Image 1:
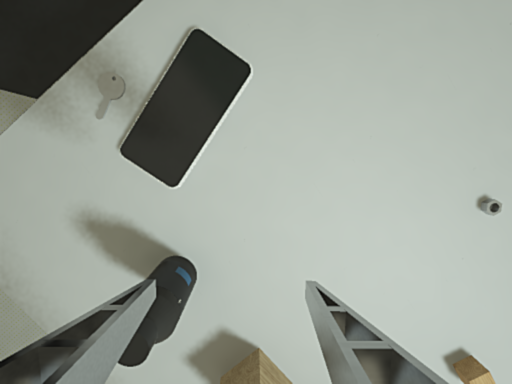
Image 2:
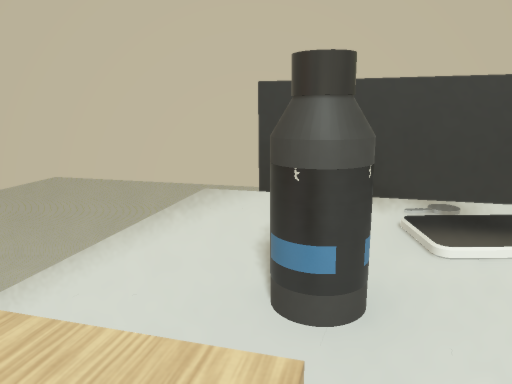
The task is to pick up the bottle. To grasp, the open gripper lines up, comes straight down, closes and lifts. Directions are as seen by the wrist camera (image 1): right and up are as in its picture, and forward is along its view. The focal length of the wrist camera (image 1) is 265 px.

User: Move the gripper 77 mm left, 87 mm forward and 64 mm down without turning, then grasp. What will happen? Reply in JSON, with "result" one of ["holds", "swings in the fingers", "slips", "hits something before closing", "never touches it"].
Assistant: {"result": "holds"}

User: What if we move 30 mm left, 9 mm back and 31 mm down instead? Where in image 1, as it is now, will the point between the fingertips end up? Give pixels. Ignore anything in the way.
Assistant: [163, 364]

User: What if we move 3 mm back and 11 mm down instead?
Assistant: [229, 315]

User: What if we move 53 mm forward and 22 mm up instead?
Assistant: [238, 228]

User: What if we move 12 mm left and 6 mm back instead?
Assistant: [202, 293]

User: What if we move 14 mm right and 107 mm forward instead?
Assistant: [257, 245]

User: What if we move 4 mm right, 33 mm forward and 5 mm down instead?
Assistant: [242, 276]
